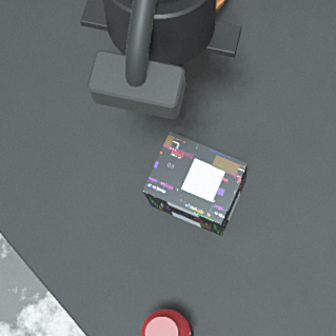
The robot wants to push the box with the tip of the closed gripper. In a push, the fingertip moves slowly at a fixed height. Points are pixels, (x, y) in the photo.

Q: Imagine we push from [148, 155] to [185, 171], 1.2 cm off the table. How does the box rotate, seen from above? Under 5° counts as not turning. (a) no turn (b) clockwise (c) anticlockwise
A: b

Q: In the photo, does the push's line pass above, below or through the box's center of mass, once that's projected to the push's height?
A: Above it

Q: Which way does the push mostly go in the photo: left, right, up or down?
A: right
